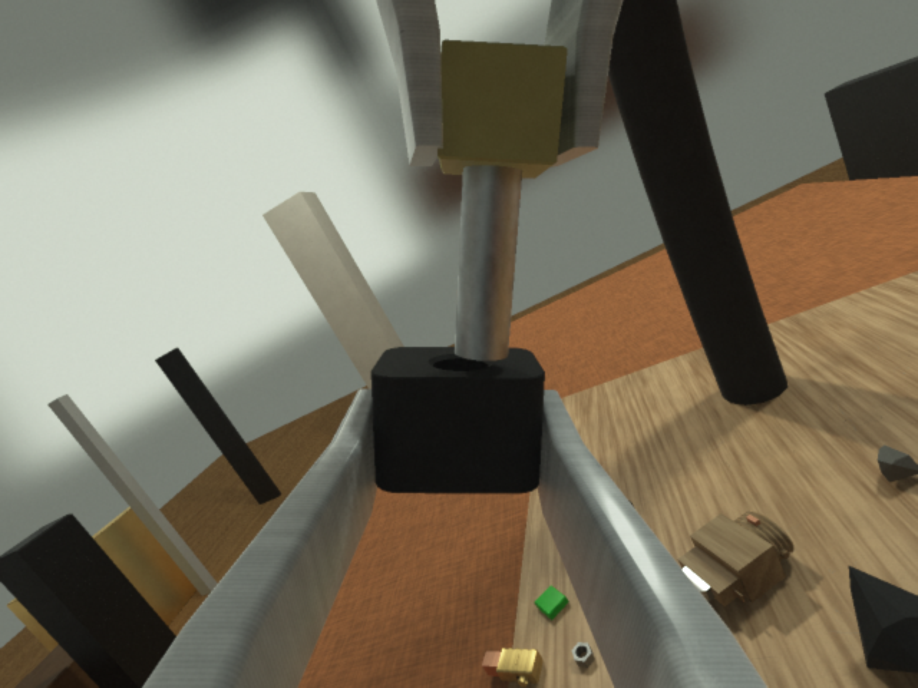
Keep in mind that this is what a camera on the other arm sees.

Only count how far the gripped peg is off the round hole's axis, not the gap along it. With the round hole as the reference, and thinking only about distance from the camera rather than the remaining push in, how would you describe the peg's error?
Closer to the camera than the target

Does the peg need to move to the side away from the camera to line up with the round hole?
Yes

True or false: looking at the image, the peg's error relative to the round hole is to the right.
True

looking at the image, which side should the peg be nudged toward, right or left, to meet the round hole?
left

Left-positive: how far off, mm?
-4.7 mm

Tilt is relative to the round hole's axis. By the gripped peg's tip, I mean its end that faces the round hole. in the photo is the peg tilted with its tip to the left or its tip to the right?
left

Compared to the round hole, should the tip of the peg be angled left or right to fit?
Right.

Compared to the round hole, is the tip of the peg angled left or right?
Left.
